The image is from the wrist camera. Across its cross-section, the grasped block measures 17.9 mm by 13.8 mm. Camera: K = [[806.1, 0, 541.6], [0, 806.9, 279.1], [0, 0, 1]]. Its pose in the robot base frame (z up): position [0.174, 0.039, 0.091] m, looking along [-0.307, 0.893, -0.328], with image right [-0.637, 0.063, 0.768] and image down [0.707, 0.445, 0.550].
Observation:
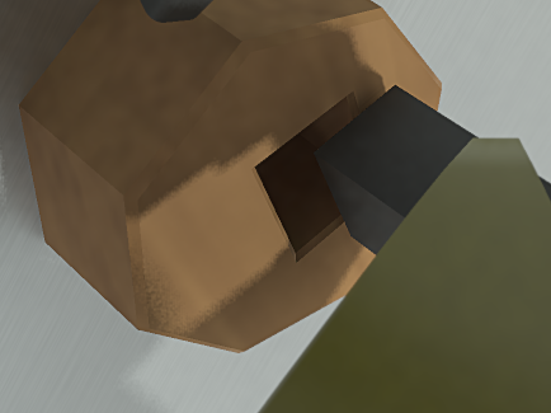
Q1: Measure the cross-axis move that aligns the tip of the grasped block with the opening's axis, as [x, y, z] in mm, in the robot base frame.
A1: [6.1, -1.0, 0.0]

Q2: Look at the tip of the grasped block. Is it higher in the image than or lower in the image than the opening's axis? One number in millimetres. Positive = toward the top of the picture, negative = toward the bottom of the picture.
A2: 5.6

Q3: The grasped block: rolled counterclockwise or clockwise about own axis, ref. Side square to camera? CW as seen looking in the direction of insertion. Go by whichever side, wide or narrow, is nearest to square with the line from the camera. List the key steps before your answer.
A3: Across its leading end, its midline runs from [331, 196] to [406, 131]
Square to the camera, that would run from [340, 206] to [400, 120]
So it's rolled about 23° clockwise
=> Clockwise

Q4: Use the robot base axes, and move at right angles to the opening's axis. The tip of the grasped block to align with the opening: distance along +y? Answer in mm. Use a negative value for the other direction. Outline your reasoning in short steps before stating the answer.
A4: Move toward the bottom of the picture ≈ 5.6 mm, along [0.96, 0.29, 0.00]
Move to the far side ≈ -2.7 mm, along [-0.29, 0.96, 0.00]
y: 5.6 × 0.29 + -2.7 × 0.96 = -1.0 mm
=> -1.0

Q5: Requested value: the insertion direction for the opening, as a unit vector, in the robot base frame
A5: [0.00, 0.00, -1.00]

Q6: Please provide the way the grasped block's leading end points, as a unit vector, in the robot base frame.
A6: [0.00, 0.03, -1.00]

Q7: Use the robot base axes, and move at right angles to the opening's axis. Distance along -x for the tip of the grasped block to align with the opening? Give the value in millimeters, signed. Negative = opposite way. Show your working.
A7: Move toward the bottom of the picture ≈ 5.6 mm, along [0.96, 0.29, 0.00]
Move to the far side ≈ -2.7 mm, along [-0.29, 0.96, 0.00]
x: 5.6 × 0.96 + -2.7 × -0.29 = 6.2 mm
=> -6.2

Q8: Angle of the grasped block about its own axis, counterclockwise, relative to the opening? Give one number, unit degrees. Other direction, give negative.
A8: 2

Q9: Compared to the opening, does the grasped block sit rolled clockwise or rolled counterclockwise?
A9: Counterclockwise

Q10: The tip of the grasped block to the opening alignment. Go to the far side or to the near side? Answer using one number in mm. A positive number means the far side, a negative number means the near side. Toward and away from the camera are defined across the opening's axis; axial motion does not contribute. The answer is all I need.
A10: -2.7

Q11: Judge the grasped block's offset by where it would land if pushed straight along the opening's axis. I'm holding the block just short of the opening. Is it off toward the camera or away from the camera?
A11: It's off away from the camera.

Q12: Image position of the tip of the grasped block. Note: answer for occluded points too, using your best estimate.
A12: [370, 163]

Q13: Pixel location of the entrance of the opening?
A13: [323, 181]

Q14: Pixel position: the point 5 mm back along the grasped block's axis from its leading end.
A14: [397, 181]

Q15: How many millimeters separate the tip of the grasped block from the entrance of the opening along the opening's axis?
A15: 2.2 mm

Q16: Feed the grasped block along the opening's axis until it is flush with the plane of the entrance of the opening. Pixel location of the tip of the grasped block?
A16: [358, 154]

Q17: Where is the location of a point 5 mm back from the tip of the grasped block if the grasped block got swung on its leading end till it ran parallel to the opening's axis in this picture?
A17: [397, 182]

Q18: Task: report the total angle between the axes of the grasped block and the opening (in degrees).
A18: 2
